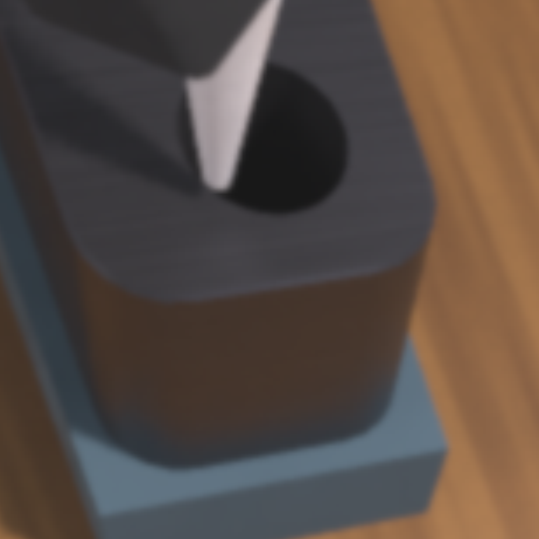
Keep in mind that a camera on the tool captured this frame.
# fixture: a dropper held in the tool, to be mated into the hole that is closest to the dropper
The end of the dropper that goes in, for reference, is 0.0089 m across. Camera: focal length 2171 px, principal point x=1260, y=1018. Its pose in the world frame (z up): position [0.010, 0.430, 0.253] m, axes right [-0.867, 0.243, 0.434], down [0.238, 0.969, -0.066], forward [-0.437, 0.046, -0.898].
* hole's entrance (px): x=264, y=137
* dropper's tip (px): x=216, y=177
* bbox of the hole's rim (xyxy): [176, 59, 348, 214]
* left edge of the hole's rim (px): x=176, y=121
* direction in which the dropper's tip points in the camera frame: [-0.45, 0.09, 0.89]
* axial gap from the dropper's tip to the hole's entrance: 4 mm
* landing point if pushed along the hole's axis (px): x=216, y=199
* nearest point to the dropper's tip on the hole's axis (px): x=265, y=114

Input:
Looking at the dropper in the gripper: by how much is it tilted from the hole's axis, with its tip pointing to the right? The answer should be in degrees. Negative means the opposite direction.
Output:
-1

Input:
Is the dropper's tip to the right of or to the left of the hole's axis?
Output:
left

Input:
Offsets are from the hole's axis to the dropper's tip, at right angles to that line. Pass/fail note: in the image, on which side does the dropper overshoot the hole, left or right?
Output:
Left

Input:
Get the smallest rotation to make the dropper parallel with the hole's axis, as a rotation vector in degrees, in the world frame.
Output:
[-1, 1, 0]

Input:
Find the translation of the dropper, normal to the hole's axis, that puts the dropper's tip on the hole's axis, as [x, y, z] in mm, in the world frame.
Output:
[-4.7, -4.7, 0.0]

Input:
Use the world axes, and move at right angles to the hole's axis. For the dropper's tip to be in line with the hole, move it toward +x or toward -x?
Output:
-x

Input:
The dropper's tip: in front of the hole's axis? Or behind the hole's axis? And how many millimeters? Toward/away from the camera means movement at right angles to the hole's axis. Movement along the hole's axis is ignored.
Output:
6 mm in front

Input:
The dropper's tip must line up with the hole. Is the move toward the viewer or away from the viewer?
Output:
away

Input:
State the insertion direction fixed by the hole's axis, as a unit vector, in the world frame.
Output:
[0.00, 0.00, -1.00]
